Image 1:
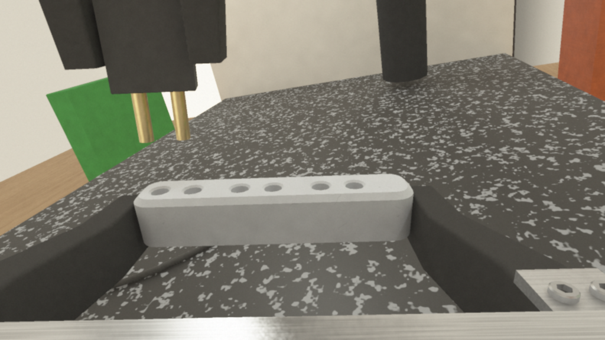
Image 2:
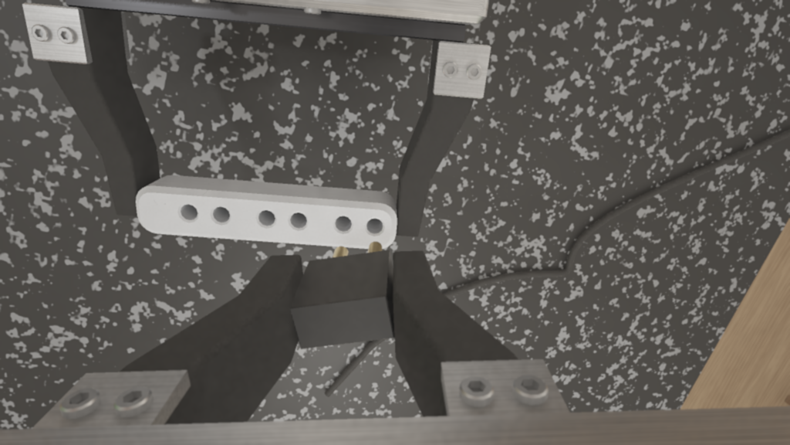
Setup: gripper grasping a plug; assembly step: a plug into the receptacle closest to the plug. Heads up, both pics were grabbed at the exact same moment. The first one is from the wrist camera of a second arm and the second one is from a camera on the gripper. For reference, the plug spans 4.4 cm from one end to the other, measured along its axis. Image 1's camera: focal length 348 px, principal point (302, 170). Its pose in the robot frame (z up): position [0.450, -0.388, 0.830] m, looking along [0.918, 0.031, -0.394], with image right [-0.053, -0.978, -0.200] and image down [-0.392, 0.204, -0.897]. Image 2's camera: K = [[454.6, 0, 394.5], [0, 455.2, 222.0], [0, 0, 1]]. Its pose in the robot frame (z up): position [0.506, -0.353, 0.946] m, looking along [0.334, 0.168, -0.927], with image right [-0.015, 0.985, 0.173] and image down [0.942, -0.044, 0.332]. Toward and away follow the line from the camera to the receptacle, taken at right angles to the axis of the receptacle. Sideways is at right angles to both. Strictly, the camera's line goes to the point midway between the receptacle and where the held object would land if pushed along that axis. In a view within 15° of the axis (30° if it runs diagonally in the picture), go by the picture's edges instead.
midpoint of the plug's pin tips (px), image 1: (165, 139)
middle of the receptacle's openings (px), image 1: (176, 190)
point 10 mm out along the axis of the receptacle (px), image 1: (170, 164)
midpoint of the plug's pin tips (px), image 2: (358, 249)
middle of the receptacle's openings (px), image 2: (359, 225)
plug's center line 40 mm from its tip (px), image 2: (344, 315)
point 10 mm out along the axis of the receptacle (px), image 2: (357, 235)
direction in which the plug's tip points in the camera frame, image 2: [0.02, -0.38, 0.93]
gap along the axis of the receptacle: 18 mm
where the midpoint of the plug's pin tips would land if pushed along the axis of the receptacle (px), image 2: (361, 230)
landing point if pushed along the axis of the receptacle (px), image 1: (175, 187)
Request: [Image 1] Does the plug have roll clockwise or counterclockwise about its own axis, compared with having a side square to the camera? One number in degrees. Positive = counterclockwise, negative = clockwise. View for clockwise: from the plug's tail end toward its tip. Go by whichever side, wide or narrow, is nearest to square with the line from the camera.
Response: -9.3
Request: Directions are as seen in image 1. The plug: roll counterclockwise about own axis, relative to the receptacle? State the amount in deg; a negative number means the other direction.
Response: 13.9
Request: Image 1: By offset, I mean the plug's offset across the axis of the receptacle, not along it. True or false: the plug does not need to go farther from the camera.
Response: True
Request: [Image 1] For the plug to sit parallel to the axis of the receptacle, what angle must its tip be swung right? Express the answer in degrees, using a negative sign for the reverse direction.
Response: 2.6
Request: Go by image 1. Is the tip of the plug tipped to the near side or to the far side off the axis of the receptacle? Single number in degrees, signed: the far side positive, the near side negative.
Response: -1.2
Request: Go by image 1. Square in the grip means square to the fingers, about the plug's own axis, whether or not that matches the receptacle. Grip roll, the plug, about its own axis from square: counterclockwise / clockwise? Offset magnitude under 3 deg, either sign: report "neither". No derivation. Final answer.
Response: counterclockwise
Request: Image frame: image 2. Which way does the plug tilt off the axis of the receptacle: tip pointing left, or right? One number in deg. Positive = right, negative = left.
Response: 1.6
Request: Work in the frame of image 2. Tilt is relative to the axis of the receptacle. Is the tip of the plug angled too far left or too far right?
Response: Too far right
